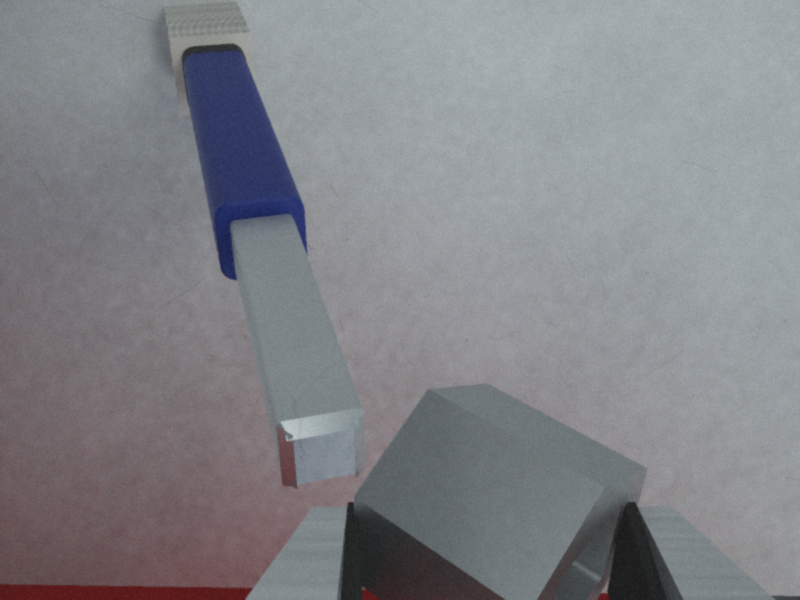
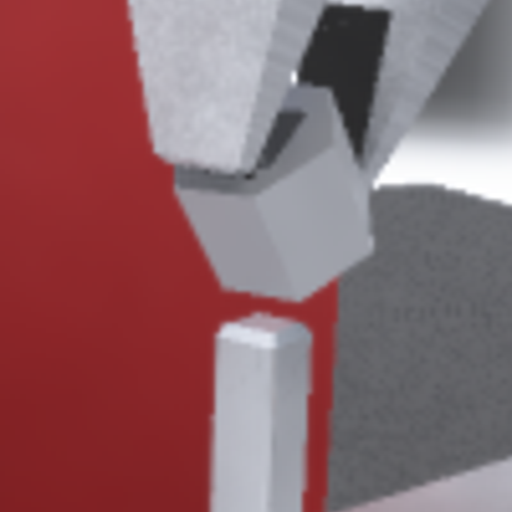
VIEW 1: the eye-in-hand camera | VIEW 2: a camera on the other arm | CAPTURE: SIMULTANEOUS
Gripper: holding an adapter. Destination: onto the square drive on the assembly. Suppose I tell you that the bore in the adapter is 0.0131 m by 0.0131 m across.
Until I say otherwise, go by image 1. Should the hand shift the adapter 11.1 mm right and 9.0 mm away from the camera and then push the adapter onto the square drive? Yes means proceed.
No. That move goes the wrong way. Swing the adapter's rear end 33.2° left and 11.7° toward the camera, pivoting on its leading end. Shift the adapter 11.1 mm left and 9.0 mm away from the camera. Then push it straight on.
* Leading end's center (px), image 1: [421, 477]
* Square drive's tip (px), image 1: [325, 457]
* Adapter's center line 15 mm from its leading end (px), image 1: [525, 542]
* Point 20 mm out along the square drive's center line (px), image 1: [356, 564]
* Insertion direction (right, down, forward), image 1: [-0.26, -0.53, 0.81]
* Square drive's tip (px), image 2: [264, 323]
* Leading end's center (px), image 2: [297, 241]
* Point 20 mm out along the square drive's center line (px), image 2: [269, 212]
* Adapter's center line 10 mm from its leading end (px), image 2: [278, 196]
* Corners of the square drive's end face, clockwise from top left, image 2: [223, 324], [256, 311], [305, 322], [273, 336]
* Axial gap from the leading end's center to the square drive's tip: 18.4 mm
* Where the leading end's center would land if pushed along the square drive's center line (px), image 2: [292, 348]
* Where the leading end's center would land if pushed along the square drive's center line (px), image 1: [383, 385]
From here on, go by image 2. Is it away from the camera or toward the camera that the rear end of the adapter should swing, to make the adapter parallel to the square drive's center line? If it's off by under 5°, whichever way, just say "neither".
Away
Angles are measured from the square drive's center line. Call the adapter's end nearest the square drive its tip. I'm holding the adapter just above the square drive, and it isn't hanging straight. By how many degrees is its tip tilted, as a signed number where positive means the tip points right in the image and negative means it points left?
19.9°
